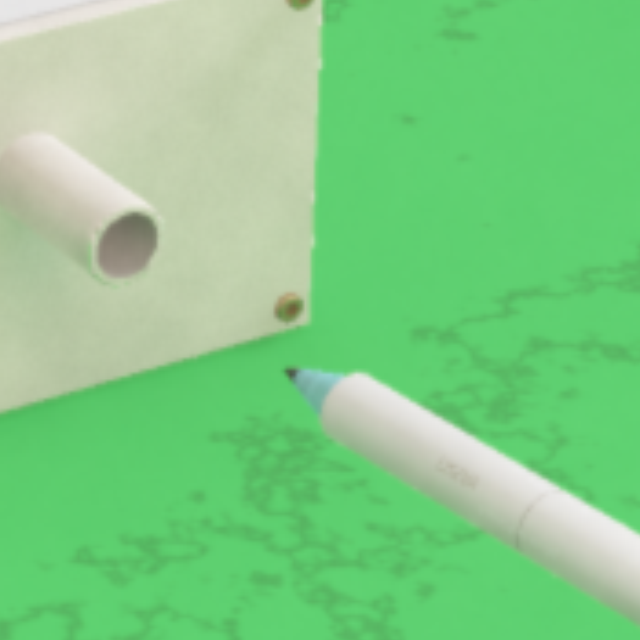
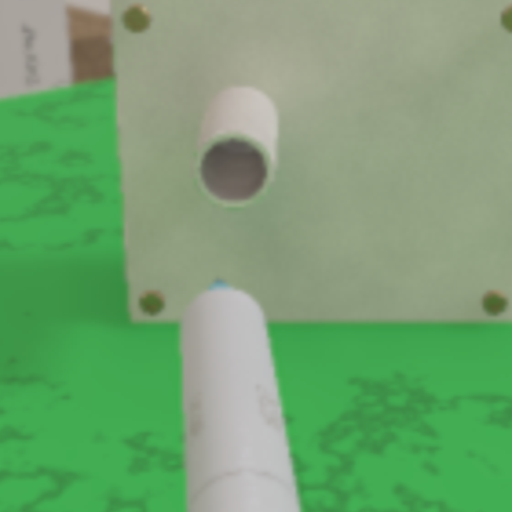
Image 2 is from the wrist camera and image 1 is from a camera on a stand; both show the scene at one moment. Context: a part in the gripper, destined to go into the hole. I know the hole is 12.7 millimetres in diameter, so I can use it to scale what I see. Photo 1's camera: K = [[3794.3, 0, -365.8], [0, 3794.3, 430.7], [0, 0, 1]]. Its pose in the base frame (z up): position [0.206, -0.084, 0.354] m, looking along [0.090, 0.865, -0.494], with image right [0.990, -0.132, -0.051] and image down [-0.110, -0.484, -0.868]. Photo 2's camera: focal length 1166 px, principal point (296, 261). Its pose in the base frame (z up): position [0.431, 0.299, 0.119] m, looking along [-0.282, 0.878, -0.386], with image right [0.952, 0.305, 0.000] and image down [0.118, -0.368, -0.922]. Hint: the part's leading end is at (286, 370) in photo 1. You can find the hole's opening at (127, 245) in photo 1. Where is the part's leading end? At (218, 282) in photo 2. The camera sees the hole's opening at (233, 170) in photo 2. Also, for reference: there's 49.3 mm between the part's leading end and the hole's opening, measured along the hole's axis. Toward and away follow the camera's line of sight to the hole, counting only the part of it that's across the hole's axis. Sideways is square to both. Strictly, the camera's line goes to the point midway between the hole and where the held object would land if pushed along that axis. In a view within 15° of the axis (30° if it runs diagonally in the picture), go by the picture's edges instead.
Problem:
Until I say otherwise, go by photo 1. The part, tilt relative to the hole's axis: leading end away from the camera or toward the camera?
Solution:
Toward
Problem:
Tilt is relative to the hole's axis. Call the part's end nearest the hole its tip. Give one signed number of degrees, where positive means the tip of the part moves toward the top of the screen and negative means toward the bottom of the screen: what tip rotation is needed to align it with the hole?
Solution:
4
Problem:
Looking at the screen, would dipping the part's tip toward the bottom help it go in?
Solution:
No
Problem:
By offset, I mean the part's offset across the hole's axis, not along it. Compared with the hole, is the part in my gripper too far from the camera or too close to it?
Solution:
It's too far from the camera.
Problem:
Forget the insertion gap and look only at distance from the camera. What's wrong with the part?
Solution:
Too far from the camera.
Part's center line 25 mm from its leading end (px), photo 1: (388, 430)
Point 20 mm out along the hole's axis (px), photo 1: (189, 291)
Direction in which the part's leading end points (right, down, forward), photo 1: [-0.52, -0.40, 0.75]
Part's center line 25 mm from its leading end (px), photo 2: (226, 358)
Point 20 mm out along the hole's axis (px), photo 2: (227, 206)
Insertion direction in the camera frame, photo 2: [0.00, -0.39, 0.92]
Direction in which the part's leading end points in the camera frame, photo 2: [-0.10, -0.39, 0.92]
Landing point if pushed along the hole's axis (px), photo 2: (234, 178)
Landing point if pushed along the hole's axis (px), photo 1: (128, 253)
